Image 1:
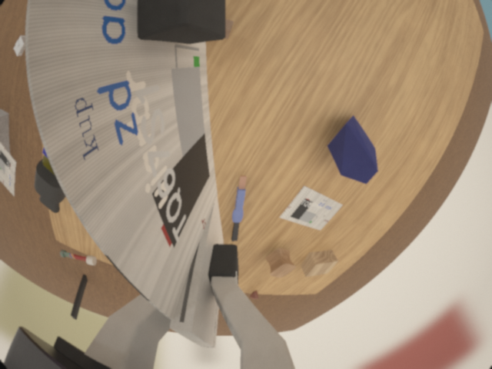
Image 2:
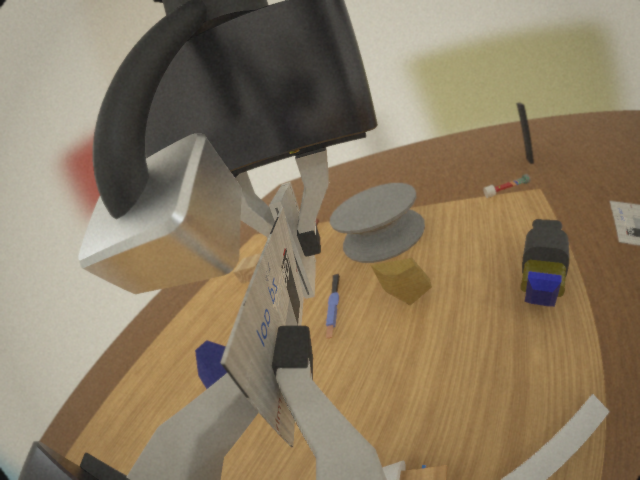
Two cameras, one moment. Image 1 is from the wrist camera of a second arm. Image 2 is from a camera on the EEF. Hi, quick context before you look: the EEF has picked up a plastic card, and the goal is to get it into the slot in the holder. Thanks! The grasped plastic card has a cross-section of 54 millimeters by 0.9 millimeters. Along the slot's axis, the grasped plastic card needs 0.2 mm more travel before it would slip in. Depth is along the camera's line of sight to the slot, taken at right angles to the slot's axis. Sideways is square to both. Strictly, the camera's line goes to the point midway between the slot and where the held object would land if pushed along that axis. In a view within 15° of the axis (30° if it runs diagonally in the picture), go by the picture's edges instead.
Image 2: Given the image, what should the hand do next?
Roll the plastic card 7° anticlockwise, as seen from its tail end. Then guide it straight in.

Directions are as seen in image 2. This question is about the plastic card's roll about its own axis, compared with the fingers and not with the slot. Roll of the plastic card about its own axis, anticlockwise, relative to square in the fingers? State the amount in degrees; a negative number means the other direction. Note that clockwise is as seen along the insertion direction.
+6
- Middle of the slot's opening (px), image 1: [197, 243]
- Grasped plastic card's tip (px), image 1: [197, 243]
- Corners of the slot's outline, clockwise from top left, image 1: [207, 196], [210, 196], [184, 319], [180, 318]
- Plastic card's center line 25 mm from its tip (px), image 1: [180, 181]
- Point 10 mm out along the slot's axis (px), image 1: [191, 223]
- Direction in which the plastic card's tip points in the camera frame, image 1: [0.00, 0.83, 0.56]
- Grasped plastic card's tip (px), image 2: [293, 255]
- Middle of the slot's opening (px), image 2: [293, 255]
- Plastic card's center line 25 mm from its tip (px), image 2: [288, 284]
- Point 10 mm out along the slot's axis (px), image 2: [291, 265]
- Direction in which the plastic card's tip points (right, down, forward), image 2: [-0.01, -0.44, 0.90]
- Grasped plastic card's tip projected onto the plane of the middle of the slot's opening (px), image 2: [293, 255]
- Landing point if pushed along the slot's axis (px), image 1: [197, 244]

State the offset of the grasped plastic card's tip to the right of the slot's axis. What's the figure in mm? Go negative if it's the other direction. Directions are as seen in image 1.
0.0
